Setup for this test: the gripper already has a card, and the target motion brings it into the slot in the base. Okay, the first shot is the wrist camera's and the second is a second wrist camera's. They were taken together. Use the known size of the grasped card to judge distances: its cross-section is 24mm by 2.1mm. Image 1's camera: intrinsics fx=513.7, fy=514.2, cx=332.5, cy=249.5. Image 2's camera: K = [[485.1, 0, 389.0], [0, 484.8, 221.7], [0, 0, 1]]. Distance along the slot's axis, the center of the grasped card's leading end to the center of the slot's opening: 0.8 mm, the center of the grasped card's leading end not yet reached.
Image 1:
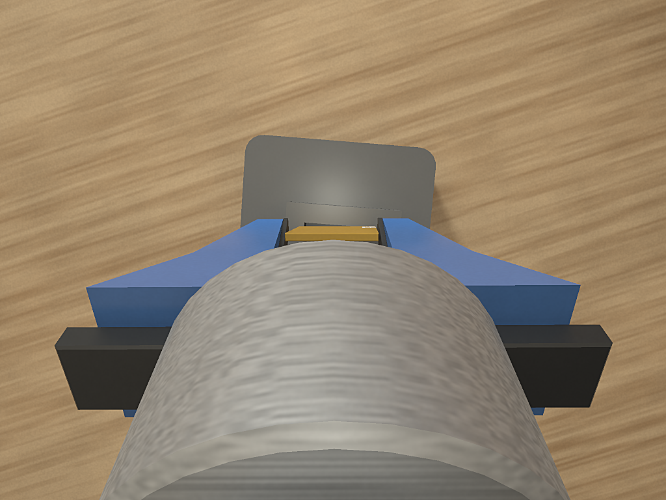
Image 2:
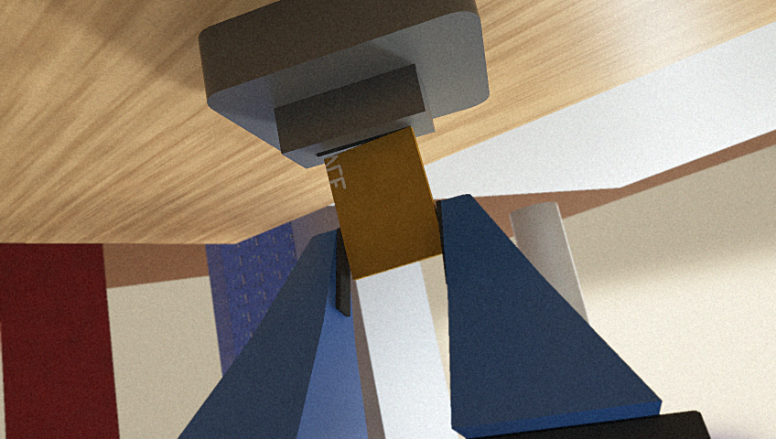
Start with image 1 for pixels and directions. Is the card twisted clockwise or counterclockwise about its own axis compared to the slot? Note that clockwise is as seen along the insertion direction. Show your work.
Across its leading end, its midline runs from [299, 229] to [375, 229]
Matched to the slot, that would run from [299, 226] to [375, 232]
So it's rolled about 5° counterclockwise
Final answer: counterclockwise
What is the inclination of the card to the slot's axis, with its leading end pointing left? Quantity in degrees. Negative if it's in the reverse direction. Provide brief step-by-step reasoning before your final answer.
Leading end at [337, 229]
30 mm back along its center line: [331, 236]
If it were straight, that would be at [338, 236]
The difference has a component of 6.3 px left
At about 3.86 px/mm, that's 6.3 / 3.86 = 1.6 mm
Its back end leans asin(1.6 / 30) = 3° that way, so its leading end points right
Final answer: -3
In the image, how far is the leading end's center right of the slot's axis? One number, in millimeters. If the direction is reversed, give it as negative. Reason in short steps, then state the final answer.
Leading end at [337, 229], slot at [342, 229]
Gap along the axis ≈ 0.8 mm
Pushed straight in, it lands at [337, 229]
Its miss has a component of 5.3 px left
Scale that way ≈ 3.14 px/mm
Offset = 5.3 / 3.14 = 1.7 mm
Final answer: -1.7
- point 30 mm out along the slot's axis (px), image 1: [344, 236]
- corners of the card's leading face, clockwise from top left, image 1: [299, 226], [375, 226], [375, 232], [299, 232]
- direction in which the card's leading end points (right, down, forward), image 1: [0.05, -0.10, 0.99]
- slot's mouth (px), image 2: [360, 142]
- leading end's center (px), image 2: [367, 143]
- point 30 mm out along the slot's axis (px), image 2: [384, 258]
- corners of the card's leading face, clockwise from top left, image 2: [323, 158], [410, 125], [412, 127], [327, 160]
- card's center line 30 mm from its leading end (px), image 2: [397, 258]
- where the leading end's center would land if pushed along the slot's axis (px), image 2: [366, 140]
